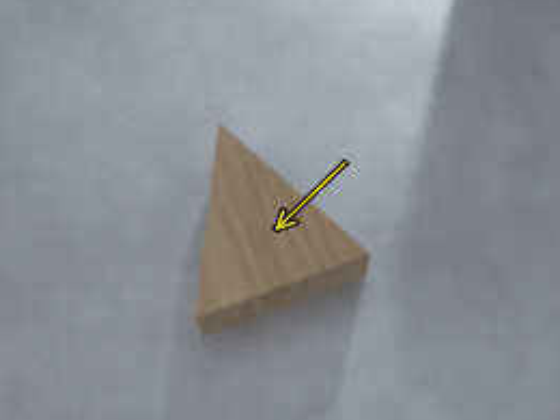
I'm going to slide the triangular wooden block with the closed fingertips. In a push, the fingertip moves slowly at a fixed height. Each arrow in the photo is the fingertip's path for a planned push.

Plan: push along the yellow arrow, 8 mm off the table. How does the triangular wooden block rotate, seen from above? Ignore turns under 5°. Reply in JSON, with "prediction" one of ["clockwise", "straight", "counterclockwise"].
{"prediction": "straight"}
